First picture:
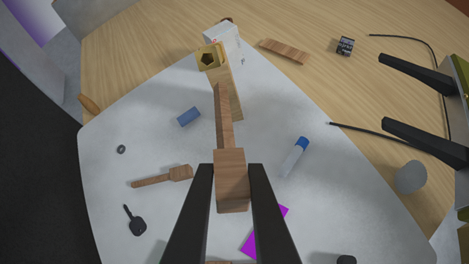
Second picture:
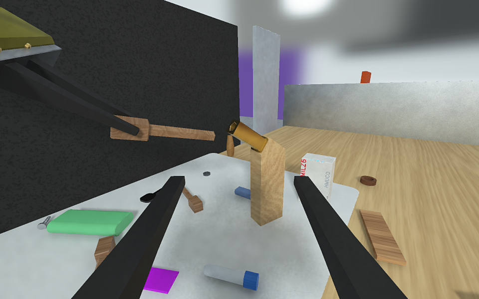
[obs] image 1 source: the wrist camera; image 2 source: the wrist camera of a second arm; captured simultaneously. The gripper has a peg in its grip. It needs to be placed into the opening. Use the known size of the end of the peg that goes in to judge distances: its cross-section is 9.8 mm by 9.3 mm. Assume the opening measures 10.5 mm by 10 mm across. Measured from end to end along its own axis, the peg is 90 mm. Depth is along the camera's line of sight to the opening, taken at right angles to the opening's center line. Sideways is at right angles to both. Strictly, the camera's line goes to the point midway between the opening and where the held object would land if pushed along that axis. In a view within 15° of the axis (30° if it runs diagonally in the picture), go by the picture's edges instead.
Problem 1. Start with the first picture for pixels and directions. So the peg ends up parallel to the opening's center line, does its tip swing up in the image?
no
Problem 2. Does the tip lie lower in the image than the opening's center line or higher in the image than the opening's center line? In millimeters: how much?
lower, 18.5 mm
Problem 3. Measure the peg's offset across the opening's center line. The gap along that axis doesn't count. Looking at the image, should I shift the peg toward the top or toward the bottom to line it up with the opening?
Shift it toward the top of the image.
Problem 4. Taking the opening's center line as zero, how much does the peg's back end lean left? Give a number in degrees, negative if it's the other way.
-5
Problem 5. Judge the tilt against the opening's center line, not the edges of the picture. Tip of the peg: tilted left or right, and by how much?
Left by 5°
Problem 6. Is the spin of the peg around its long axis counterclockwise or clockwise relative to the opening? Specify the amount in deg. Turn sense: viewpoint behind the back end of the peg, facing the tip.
clockwise, 15°
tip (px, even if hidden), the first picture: (220, 86)
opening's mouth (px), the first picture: (207, 59)
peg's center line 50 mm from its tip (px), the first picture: (225, 138)
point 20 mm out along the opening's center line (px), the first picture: (204, 61)
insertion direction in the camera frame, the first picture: [0.00, -0.41, 0.91]
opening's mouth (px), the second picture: (232, 126)
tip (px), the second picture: (213, 136)
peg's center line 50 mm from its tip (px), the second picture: (163, 131)
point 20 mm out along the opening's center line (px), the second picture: (219, 117)
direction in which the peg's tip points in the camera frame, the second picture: [0.84, 0.05, 0.54]
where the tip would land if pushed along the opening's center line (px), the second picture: (226, 143)
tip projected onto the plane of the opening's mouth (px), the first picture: (221, 82)
